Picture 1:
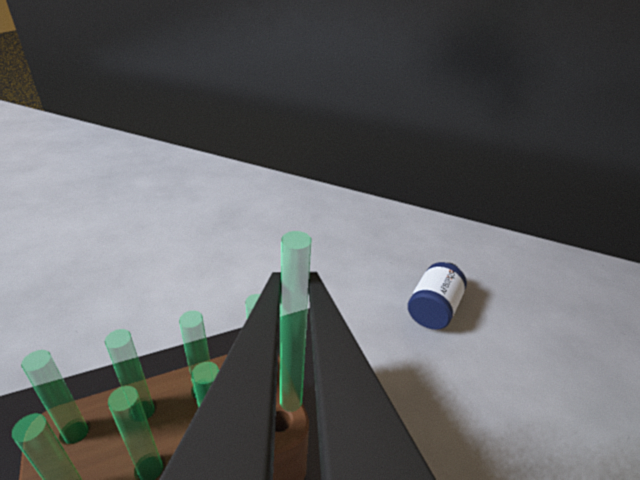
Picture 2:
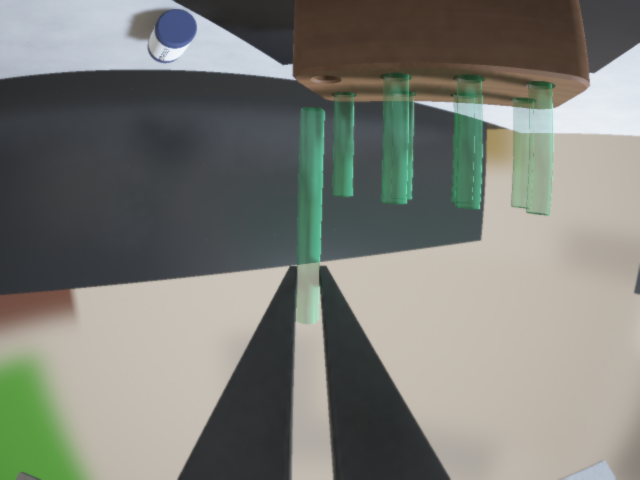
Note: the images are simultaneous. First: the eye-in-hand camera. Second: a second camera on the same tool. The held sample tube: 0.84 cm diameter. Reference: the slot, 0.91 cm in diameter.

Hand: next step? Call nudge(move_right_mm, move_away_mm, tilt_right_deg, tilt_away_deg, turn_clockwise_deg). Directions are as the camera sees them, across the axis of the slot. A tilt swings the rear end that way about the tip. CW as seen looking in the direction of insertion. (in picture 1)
nudge(-4.5, -0.4, -1, 0, 0)
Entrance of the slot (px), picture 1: (279,419)
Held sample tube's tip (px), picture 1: (290,402)
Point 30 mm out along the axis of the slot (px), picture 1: (278,373)
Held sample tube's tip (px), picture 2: (312,109)
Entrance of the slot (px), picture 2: (325,79)
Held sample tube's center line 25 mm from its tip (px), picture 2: (310,179)
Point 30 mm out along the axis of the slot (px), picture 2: (324,162)
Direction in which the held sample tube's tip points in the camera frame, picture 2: [0.03, -0.98, -0.19]
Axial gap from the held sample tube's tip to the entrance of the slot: 11 mm
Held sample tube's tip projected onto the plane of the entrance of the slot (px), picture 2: (313,79)
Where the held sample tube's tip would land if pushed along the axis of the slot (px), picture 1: (290,418)
